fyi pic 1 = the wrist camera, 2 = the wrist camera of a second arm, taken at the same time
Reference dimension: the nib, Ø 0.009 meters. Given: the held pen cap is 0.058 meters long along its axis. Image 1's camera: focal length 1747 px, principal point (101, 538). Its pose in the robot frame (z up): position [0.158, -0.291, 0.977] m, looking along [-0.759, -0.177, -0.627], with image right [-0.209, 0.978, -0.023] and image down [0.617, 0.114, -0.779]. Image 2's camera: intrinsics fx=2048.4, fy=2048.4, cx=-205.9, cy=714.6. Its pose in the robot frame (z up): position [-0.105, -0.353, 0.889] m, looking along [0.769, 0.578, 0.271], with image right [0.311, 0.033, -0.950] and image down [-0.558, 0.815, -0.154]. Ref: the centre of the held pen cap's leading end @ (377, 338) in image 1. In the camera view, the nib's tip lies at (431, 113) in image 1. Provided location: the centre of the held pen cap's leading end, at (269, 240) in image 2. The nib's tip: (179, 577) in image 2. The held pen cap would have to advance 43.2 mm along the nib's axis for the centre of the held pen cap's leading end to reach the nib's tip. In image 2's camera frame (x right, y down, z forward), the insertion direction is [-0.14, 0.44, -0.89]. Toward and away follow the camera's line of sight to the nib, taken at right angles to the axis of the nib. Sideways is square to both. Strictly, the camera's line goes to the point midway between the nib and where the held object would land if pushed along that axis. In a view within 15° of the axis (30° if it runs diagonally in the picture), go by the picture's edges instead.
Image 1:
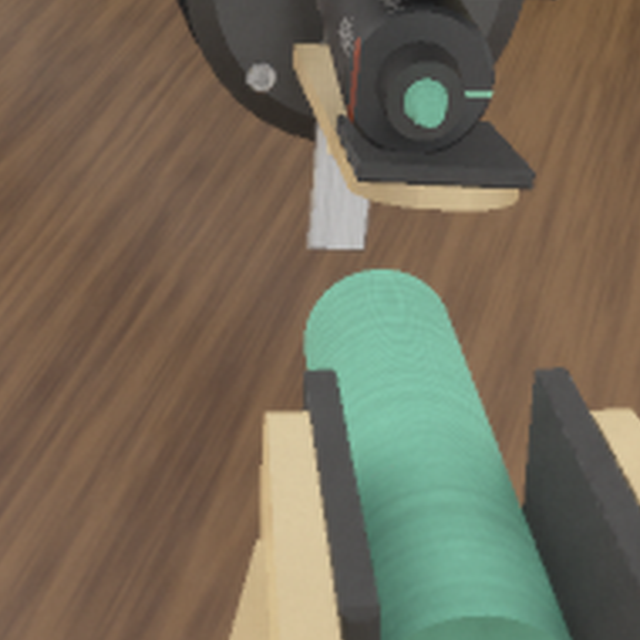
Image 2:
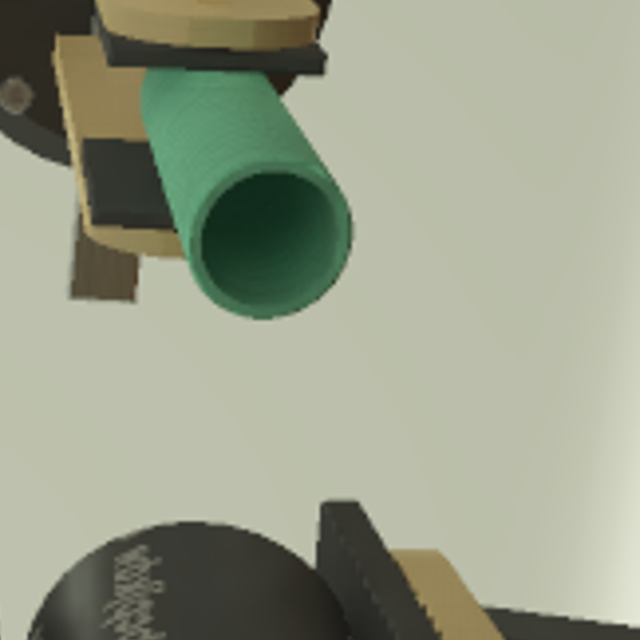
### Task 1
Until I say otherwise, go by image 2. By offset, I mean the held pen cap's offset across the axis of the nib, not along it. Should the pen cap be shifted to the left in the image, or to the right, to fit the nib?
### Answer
It should be shifted to the left.
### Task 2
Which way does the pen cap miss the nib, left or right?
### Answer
right
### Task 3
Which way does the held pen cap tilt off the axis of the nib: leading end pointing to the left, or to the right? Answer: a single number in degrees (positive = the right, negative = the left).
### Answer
+2.4
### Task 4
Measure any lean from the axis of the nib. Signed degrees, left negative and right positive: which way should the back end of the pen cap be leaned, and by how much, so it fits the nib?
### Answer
+2.4°
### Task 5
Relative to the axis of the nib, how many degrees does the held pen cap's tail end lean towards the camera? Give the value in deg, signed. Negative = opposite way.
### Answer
+0.7
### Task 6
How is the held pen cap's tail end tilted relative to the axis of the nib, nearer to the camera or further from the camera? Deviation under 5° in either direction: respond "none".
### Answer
none
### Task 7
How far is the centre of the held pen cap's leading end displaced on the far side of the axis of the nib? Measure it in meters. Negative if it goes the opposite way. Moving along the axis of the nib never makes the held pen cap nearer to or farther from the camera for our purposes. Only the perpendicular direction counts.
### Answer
-0.006
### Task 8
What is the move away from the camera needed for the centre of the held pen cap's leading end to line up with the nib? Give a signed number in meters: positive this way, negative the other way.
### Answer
+0.006
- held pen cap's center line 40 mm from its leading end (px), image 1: (434, 561)
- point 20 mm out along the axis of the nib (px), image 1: (455, 172)
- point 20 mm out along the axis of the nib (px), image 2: (169, 456)
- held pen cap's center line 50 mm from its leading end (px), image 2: (208, 111)
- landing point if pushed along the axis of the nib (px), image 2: (326, 434)
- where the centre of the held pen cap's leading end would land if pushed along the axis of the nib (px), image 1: (341, 179)
